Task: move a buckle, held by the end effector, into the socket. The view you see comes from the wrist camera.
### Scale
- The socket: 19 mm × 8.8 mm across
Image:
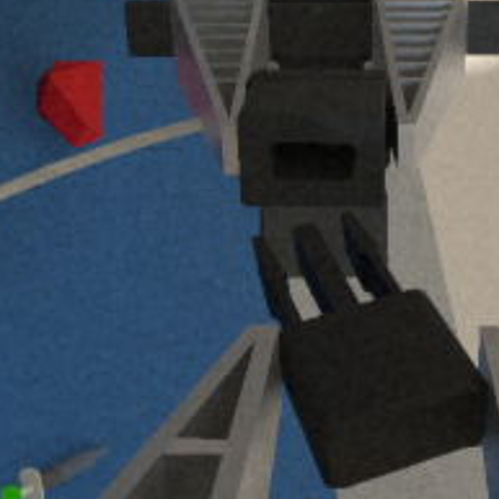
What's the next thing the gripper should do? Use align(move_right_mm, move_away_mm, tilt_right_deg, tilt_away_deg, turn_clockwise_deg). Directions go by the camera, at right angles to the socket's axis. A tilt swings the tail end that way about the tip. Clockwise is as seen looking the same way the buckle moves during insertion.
align(-1.6, 8.7, -21, -3, 7)

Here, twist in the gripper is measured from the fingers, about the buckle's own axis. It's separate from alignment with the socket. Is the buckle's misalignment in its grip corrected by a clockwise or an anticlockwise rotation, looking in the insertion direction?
Clockwise

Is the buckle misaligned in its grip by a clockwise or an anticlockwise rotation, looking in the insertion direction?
Anticlockwise

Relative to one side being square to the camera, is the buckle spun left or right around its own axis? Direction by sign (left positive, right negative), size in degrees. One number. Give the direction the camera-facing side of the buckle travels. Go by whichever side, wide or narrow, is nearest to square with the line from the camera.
-15
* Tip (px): (305, 244)
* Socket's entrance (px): (311, 161)
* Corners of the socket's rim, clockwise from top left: (267, 142), (355, 143), (355, 180), (269, 180)
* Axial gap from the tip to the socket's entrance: 59.2 mm
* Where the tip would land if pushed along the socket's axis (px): (326, 126)
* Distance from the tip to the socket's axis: 8.8 mm
